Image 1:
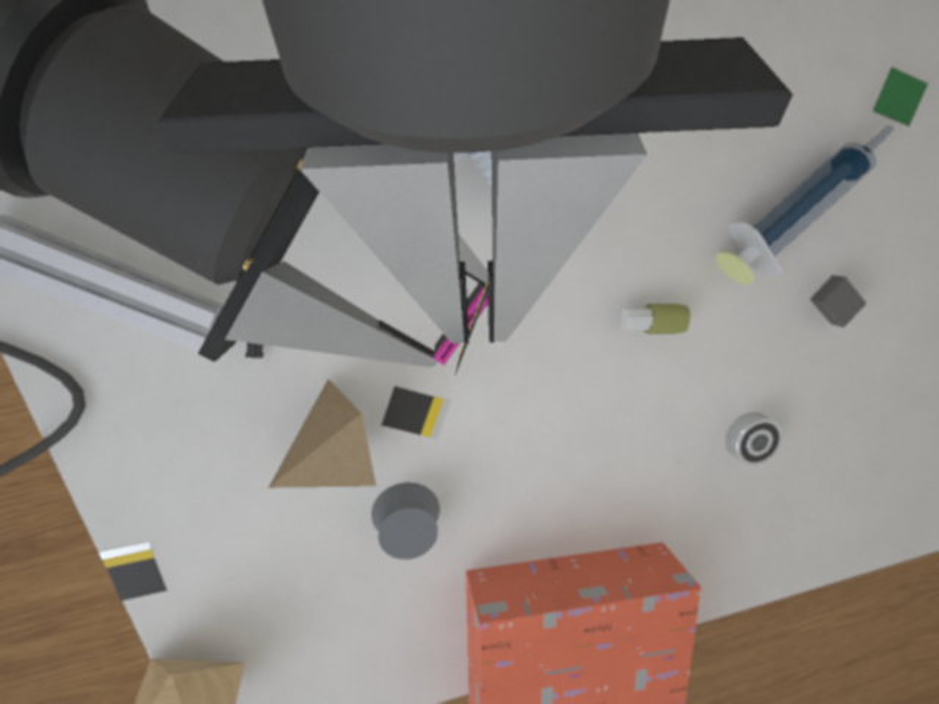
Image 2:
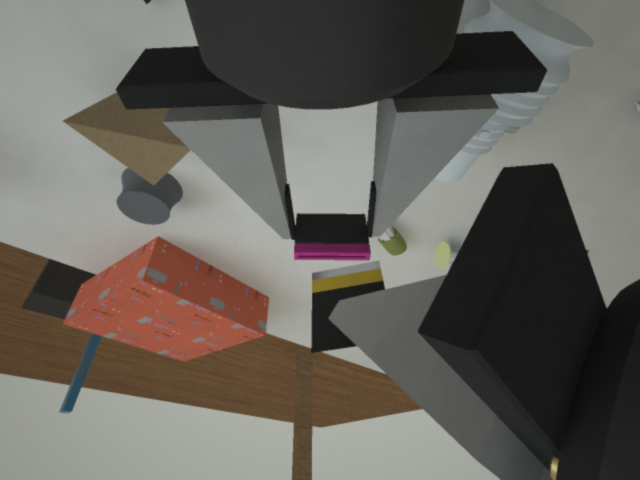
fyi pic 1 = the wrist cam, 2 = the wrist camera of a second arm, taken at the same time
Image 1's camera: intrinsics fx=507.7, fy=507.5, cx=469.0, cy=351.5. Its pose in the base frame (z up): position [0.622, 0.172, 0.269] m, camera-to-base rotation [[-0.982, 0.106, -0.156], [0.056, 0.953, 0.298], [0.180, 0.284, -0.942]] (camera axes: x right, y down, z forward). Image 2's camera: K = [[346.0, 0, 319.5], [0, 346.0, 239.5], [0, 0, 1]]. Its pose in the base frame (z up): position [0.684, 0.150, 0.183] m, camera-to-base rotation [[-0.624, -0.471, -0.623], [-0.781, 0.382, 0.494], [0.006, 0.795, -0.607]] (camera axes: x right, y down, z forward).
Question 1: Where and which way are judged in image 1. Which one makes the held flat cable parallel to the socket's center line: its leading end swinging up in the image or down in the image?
Up

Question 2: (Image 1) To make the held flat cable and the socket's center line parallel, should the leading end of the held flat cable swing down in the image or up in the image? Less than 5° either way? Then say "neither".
neither

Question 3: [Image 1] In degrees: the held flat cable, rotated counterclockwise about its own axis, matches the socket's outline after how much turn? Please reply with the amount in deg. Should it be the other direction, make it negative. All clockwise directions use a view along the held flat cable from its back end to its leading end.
-14.5

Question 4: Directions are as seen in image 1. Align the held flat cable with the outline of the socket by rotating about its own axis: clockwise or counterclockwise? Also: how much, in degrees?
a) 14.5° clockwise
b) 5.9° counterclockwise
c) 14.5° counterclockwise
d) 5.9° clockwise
a

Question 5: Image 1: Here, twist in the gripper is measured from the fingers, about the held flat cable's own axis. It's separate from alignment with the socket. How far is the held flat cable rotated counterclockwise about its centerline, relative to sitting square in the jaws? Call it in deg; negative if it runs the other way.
-23.1

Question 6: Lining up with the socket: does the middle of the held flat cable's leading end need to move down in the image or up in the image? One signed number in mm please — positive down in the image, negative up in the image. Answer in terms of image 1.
3.8

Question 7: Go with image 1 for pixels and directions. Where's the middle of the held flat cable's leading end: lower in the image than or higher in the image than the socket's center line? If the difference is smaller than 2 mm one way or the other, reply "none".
Higher

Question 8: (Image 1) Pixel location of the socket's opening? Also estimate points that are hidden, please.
[464, 327]

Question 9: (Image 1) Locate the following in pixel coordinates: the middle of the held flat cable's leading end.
[473, 318]

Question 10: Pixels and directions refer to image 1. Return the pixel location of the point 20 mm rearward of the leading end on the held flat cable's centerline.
[473, 324]

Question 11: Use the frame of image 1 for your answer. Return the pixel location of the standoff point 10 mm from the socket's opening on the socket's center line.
[465, 332]

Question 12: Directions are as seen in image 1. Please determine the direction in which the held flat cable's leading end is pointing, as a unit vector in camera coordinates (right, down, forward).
[0.01, -0.15, 0.99]

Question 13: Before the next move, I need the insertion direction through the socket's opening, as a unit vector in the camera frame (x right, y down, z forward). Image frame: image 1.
[-0.06, -0.21, 0.98]

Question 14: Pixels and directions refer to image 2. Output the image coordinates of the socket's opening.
[332, 257]

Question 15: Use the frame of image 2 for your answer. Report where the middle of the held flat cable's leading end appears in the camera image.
[345, 267]

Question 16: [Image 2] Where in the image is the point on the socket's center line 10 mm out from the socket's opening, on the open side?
[333, 277]

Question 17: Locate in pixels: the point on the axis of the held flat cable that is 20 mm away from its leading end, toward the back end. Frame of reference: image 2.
[349, 309]

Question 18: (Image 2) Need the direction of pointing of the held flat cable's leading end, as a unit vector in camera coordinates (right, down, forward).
[-0.01, -0.63, 0.78]

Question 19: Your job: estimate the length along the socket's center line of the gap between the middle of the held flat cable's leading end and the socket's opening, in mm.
4.9

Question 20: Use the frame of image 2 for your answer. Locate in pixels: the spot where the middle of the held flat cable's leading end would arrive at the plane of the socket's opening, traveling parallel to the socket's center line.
[344, 257]

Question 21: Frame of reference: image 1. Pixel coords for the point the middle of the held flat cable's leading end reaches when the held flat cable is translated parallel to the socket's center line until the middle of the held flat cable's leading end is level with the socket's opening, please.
[472, 316]
